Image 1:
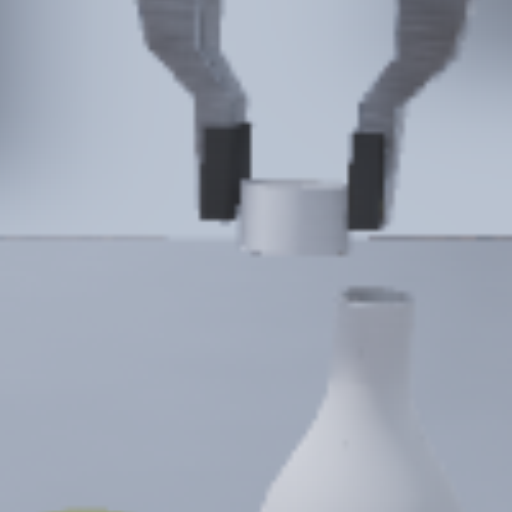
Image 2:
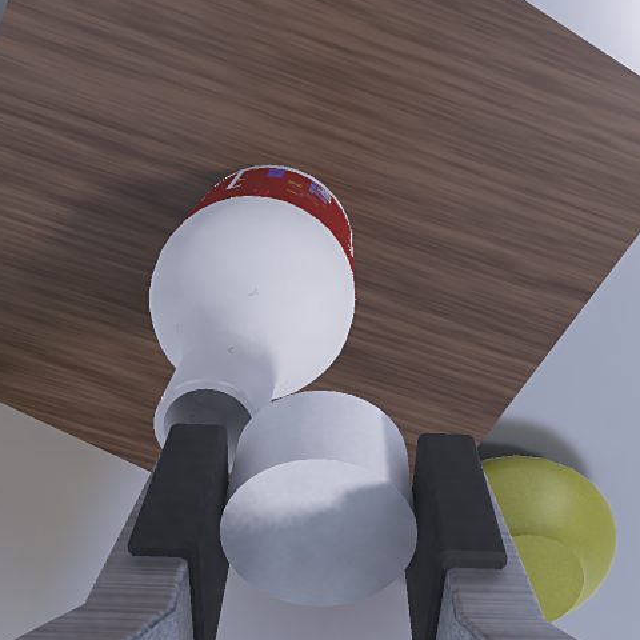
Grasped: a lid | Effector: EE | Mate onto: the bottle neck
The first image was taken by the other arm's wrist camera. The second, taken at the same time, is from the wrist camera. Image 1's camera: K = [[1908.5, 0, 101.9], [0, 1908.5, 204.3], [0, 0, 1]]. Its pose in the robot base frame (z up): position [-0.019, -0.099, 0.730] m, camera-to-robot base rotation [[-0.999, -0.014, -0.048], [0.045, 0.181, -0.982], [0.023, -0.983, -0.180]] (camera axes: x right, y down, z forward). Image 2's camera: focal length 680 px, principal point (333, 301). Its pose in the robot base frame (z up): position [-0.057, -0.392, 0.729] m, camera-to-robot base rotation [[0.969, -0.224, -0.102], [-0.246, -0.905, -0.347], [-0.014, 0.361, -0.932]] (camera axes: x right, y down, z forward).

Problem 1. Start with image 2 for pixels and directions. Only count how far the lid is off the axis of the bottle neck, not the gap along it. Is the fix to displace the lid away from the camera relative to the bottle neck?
Yes
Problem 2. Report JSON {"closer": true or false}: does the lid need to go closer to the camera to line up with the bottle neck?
{"closer": false}
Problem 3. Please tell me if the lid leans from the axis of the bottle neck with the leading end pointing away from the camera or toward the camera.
toward
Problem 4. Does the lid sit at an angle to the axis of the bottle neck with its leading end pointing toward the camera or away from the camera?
toward
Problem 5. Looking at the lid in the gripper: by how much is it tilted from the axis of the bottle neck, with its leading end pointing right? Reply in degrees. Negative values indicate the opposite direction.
-1
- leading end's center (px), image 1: (293, 250)
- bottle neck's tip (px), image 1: (374, 295)
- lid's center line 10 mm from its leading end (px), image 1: (296, 195)
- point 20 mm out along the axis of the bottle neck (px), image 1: (380, 186)
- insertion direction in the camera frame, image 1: [-0.02, 0.98, 0.18]
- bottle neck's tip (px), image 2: (208, 429)
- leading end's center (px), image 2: (321, 460)
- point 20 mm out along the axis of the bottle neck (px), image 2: (173, 533)
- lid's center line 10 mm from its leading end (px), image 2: (319, 521)
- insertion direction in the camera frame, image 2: [0.01, -0.36, 0.93]
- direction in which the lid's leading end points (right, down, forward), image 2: [0.01, -0.44, 0.90]
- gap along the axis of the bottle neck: 8 mm
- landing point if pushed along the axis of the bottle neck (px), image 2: (323, 427)
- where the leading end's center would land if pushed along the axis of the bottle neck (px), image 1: (292, 290)
